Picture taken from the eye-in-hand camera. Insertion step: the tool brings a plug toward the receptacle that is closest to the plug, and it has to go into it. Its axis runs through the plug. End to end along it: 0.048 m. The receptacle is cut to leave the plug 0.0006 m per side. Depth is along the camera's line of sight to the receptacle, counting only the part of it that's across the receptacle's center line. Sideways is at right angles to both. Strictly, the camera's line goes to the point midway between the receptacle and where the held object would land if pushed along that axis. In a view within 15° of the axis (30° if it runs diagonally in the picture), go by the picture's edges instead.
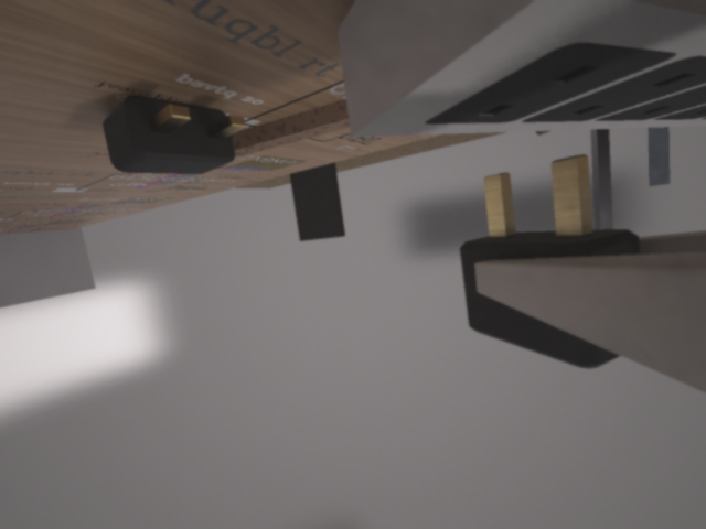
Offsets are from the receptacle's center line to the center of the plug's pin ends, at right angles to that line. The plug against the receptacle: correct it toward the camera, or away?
toward the camera

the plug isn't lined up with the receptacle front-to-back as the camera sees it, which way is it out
back, away from the camera

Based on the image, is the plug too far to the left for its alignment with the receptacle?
Yes

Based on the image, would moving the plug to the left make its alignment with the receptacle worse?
Yes
